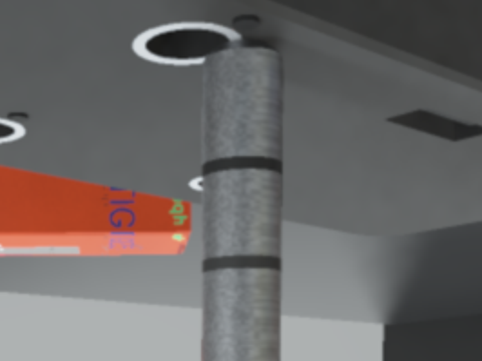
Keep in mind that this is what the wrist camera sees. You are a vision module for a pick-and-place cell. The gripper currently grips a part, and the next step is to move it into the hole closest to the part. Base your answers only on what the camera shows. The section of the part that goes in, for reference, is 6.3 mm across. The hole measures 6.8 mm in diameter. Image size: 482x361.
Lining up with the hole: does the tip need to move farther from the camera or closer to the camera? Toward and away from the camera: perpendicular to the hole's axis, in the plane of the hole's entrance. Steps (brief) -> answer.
Tip at (242, 48), hole at (187, 44)
Gap along the axis ≈ 0.2 mm
Pushed straight in, it lands at (242, 46)
Its miss has a component of 4.8 px farther from the camera
Scale that way ≈ 4.69 px/mm
Offset = 4.8 / 4.69 = 1.0 mm
Answer: Closer
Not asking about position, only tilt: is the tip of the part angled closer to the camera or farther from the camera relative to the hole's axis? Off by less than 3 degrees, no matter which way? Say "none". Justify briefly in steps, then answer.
Tip at (242, 48)
20 mm back along its center line: (241, 305)
If it were straight, that would be at (242, 304)
The difference has a component of 0.9 px farther from the camera
At about 1.65 px/mm, that's 0.9 / 1.65 = 0.5 mm
Its back end leans asin(0.5 / 20) = 1° that way, so its tip points closer to the camera
Answer: none
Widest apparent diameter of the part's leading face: 57 px
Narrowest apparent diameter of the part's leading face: 19 px
